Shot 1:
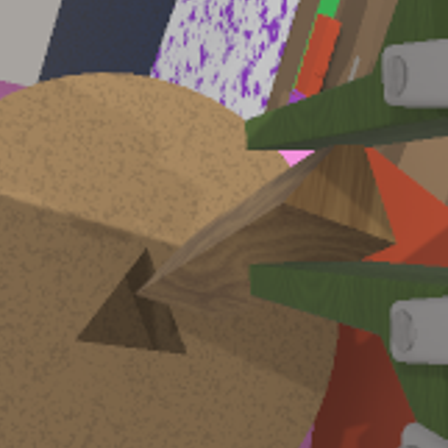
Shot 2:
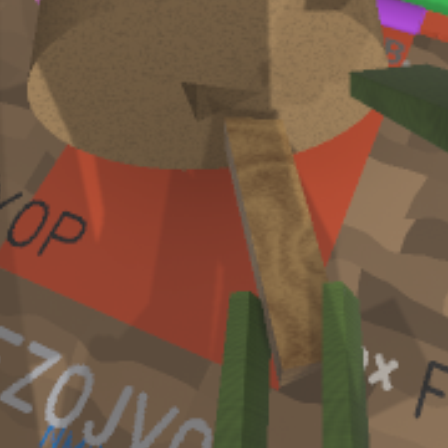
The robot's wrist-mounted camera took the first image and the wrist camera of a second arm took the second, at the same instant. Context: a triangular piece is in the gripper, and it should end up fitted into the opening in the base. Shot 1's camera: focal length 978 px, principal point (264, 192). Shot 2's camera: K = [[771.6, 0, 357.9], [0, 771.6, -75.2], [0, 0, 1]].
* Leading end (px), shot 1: (185, 281)
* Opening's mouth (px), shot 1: (137, 314)
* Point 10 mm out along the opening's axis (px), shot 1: (151, 313)
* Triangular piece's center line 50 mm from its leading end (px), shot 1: (302, 214)
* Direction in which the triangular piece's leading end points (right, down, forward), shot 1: [-0.45, 0.29, 0.85]
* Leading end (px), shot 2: (244, 129)
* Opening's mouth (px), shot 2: (213, 99)
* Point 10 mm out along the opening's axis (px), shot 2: (214, 131)
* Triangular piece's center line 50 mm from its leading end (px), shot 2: (289, 310)
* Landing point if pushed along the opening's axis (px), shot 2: (243, 107)
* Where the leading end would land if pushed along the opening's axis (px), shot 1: (174, 283)

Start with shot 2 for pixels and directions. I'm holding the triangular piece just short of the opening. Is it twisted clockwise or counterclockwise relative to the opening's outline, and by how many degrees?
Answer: Clockwise, 8 degrees.

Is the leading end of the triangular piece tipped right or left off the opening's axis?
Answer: Left

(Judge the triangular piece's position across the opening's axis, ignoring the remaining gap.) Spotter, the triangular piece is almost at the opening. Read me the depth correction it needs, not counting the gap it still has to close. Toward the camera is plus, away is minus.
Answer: +5.9 mm

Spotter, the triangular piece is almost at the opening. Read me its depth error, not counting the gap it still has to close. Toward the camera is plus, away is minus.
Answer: -5.9 mm

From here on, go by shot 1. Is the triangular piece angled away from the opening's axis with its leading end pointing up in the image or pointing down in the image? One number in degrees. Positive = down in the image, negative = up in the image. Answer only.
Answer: 9
